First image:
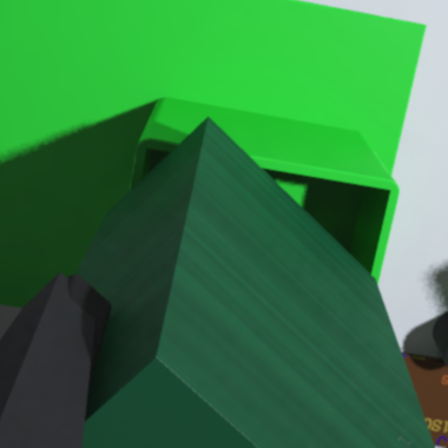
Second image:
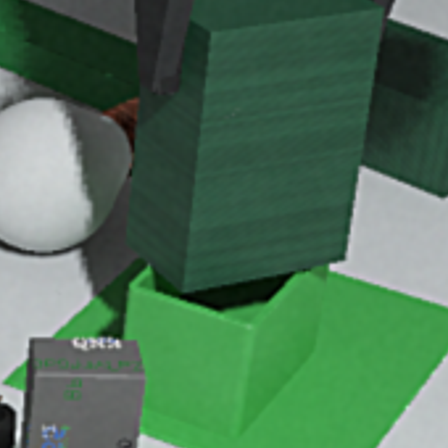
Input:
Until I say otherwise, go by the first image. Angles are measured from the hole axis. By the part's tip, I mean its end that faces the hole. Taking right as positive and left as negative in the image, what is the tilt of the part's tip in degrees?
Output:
2.0°
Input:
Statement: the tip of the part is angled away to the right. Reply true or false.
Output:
true
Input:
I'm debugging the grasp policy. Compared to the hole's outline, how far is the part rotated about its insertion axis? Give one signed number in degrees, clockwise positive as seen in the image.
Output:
34.6°
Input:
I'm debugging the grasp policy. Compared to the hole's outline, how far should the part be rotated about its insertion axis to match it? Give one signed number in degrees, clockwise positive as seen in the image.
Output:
-34.6°
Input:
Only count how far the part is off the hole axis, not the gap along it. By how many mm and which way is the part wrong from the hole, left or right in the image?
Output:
3.4 mm left
